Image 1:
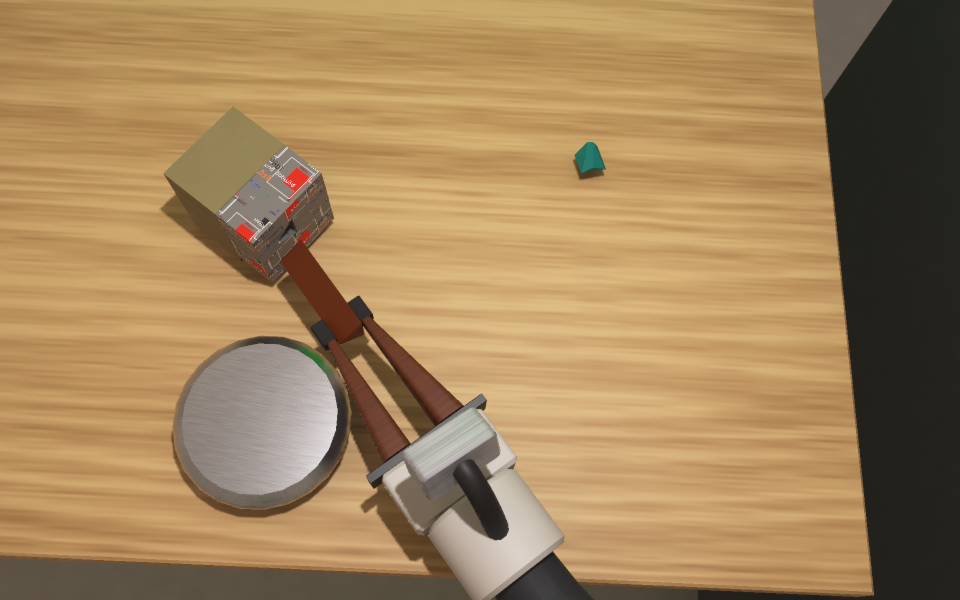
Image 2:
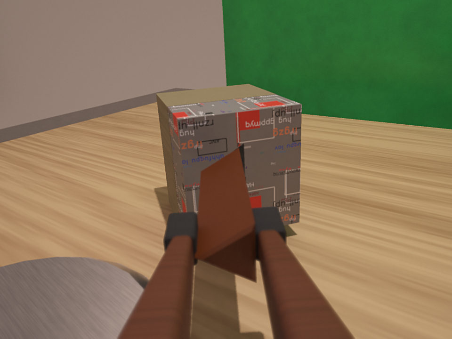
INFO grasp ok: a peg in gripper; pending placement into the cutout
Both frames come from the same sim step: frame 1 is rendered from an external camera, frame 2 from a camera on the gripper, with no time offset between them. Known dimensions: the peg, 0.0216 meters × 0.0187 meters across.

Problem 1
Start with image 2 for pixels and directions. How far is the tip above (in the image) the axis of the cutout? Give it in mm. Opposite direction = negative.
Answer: 4

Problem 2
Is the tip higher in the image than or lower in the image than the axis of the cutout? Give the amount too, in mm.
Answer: 4 mm higher

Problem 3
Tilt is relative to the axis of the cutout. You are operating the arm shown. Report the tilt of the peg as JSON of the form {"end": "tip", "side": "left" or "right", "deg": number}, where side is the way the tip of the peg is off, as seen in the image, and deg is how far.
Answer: {"end": "tip", "side": "right", "deg": 15}

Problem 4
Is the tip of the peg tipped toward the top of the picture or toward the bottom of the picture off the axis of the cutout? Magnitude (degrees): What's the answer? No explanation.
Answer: 1° up

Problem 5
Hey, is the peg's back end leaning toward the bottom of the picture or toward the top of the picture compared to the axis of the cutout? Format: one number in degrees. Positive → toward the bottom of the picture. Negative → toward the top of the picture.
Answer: 1
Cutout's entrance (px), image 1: (288, 232)
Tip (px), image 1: (294, 250)
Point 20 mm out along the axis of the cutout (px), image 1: (310, 249)
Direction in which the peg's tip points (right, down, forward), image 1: [-0.59, -0.76, 0.26]
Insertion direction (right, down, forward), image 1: [-0.78, -0.59, 0.19]
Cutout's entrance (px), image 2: (233, 165)
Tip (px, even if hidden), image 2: (226, 168)
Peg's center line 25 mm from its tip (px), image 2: (228, 190)
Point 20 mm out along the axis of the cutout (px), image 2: (246, 178)
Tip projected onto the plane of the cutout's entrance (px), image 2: (218, 159)
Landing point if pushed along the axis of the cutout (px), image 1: (279, 237)
